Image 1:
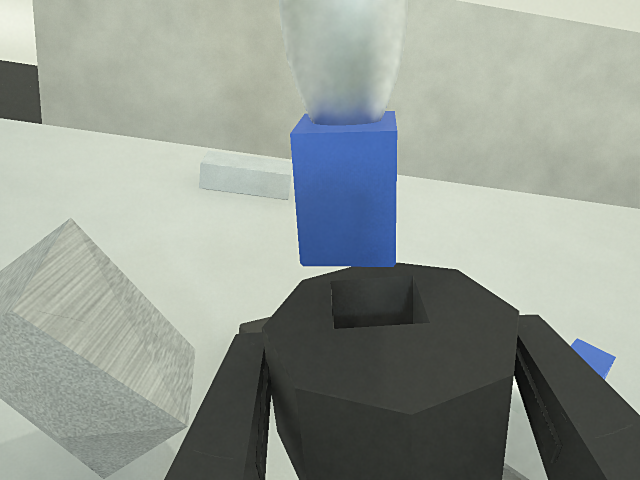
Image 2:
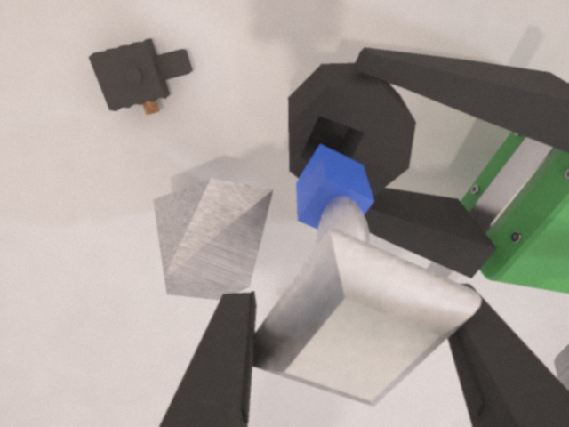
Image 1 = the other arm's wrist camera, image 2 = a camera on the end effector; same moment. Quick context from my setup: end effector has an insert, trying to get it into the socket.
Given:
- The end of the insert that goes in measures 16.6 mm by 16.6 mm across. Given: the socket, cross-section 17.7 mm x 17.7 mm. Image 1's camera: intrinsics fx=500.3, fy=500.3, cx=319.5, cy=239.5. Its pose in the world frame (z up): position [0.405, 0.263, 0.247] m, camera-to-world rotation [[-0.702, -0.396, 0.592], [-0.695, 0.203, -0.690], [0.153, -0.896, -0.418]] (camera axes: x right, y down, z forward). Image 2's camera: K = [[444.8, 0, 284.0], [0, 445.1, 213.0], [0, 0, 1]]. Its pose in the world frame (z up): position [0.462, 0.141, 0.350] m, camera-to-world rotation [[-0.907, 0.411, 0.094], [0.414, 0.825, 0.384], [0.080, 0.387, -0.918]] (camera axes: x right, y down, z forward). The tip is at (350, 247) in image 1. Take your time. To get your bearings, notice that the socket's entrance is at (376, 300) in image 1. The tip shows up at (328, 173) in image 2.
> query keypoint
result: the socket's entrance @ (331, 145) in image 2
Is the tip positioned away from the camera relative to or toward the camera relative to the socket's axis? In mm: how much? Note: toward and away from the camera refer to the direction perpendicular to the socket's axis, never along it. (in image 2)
away, 4 mm
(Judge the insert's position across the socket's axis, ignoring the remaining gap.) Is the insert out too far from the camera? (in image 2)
Yes
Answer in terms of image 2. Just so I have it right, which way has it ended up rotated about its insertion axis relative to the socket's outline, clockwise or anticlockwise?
Clockwise
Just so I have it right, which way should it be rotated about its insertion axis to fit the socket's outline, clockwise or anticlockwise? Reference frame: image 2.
Anticlockwise
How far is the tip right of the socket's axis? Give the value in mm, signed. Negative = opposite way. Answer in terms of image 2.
-3
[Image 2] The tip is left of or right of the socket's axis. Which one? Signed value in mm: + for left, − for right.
+3
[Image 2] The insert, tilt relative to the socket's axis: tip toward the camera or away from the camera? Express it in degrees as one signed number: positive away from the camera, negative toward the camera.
+1
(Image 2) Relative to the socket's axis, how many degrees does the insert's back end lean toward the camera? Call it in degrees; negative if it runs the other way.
+1
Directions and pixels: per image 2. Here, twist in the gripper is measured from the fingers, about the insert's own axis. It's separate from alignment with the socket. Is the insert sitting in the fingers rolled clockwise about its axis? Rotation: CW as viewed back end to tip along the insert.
yes
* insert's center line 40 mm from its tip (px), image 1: (343, 14)
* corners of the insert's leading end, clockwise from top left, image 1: (313, 230), (391, 230), (393, 266), (302, 266)
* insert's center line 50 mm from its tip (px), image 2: (345, 269)
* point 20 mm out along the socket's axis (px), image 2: (336, 174)
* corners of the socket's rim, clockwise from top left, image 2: (318, 115), (364, 132), (343, 173), (299, 158)
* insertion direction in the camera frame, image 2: [0.00, -0.58, 0.82]
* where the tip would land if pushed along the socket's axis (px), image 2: (326, 156)
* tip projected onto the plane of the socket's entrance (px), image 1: (353, 301)
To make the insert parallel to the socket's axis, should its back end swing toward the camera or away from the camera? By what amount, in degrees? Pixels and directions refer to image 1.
toward, 1°
